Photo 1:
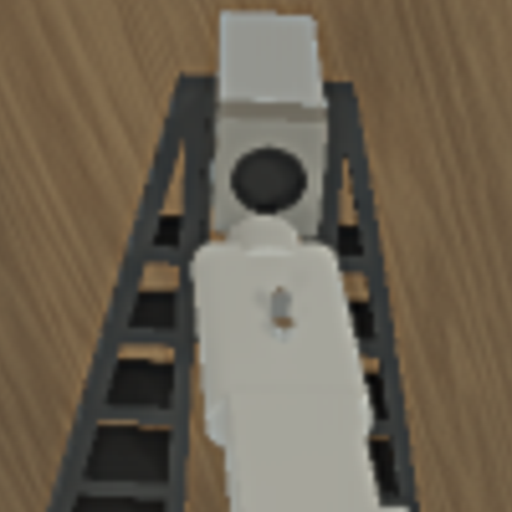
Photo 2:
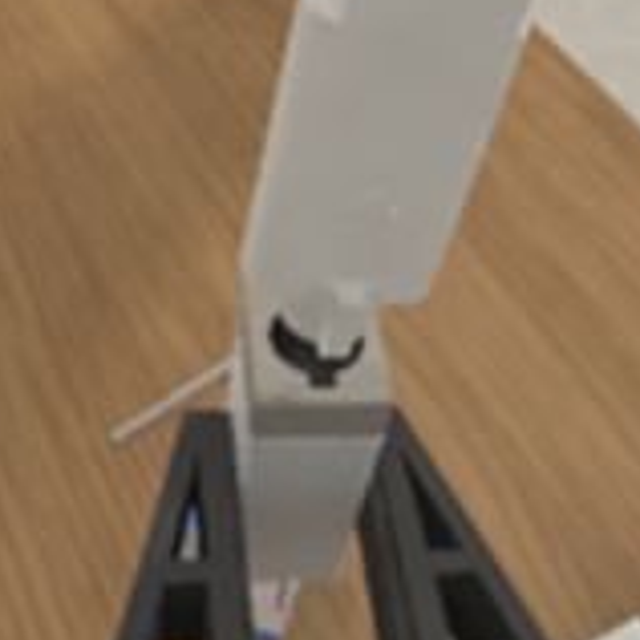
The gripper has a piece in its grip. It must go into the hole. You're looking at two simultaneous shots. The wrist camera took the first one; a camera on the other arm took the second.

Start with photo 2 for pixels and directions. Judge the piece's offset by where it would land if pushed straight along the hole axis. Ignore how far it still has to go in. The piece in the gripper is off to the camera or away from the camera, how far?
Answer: To the camera, 4.5 mm.
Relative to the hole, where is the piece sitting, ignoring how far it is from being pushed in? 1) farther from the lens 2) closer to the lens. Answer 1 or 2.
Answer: 2
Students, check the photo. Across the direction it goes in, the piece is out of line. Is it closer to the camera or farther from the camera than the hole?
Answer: Closer
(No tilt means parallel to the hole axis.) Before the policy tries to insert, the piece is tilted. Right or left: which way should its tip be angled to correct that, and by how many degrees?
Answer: Right, 5 degrees
